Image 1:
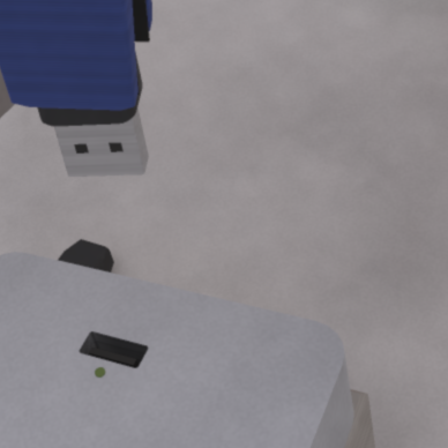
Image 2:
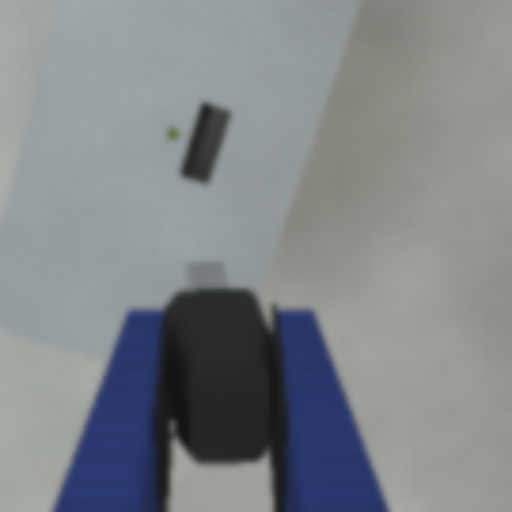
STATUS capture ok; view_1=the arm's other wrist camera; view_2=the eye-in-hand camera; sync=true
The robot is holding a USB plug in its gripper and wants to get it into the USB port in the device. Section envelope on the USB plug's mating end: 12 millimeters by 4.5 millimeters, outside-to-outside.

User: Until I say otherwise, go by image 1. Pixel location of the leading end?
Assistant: (108, 167)
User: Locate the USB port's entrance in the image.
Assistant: (113, 349)
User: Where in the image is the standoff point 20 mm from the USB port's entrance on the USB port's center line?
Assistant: (86, 280)
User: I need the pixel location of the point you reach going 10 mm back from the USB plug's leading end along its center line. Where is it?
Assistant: (95, 115)
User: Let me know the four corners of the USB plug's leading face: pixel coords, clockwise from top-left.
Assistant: (73, 158), (149, 156), (144, 175), (68, 178)
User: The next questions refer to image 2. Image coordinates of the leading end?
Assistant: (204, 306)
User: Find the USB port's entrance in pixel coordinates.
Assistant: (205, 143)
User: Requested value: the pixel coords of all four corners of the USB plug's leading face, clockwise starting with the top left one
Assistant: (186, 261), (222, 260), (222, 350), (187, 351)
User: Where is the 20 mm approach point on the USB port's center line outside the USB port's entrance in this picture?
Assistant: (208, 169)
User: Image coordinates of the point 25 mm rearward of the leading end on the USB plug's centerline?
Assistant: (224, 395)
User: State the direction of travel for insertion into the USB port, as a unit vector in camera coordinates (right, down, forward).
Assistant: [-0.04, -0.34, 0.94]
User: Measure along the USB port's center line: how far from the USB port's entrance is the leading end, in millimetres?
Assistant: 48 mm
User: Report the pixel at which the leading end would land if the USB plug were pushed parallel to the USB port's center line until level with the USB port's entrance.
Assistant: (198, 211)
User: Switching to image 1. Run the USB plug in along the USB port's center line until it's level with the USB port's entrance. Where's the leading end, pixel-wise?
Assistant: (171, 353)
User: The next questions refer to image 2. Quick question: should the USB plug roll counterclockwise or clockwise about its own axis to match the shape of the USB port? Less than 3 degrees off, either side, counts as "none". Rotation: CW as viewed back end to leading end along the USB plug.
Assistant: clockwise
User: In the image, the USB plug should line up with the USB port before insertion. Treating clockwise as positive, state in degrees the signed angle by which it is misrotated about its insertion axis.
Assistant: -18°
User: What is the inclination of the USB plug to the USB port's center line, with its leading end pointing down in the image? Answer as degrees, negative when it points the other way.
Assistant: -2
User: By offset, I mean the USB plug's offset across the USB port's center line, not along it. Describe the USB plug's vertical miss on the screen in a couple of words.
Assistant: Too far down
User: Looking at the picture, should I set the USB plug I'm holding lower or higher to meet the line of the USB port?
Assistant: higher
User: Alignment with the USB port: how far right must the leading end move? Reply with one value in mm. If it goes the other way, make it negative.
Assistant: 1
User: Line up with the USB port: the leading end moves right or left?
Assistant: right
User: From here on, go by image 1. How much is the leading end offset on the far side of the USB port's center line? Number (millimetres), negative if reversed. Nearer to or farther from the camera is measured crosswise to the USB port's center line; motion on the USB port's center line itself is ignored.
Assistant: -6
